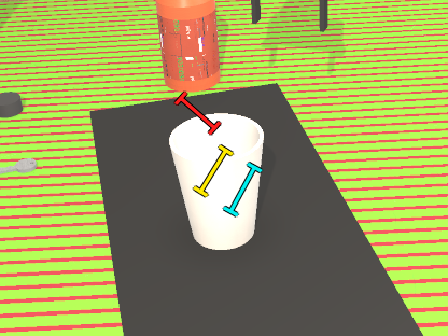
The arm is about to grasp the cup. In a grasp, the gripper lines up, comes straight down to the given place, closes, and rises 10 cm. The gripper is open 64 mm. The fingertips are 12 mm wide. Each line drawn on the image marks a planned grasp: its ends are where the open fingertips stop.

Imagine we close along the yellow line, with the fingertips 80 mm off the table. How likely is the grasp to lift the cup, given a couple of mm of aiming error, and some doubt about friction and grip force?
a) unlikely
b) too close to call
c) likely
c
